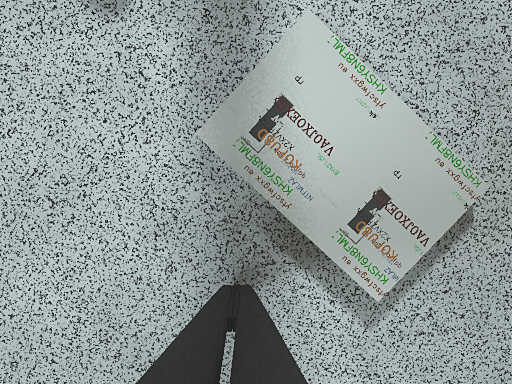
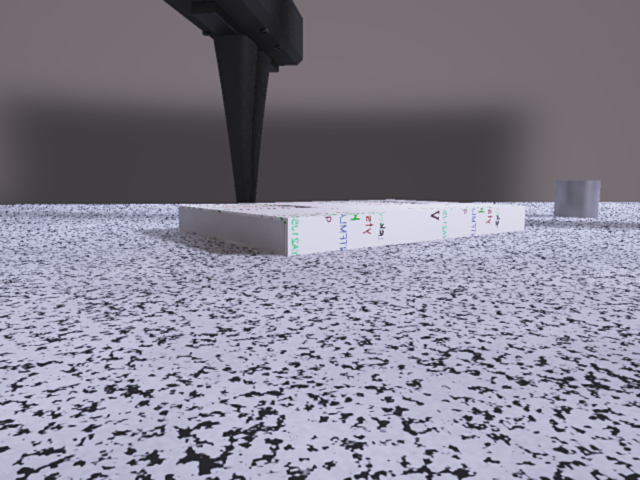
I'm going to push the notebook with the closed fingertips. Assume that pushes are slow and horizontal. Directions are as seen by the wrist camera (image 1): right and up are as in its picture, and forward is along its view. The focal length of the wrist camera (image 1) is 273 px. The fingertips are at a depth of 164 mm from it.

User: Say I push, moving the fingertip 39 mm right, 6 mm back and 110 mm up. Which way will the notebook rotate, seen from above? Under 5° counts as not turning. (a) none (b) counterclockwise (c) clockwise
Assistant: c

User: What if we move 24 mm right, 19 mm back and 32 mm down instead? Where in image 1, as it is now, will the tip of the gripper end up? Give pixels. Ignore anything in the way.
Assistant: (278, 362)
